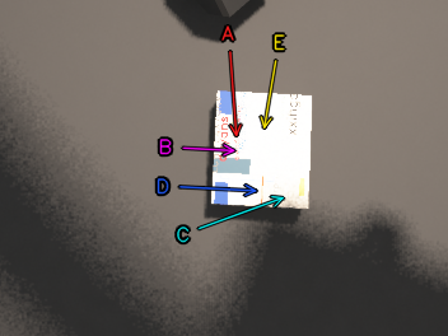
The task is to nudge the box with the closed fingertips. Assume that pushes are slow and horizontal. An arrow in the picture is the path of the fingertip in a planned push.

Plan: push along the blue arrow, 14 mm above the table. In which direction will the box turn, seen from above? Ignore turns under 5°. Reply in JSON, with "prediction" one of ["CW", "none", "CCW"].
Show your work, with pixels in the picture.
The push goes from (179, 186) to (255, 190).
In the picture, it goes mostly right.
The center of mass is at (260, 151).
The push's line passes below the center of mass.
Pushing right, below the center of mass, turns it counterclockwise.
Answer: {"prediction": "CCW"}
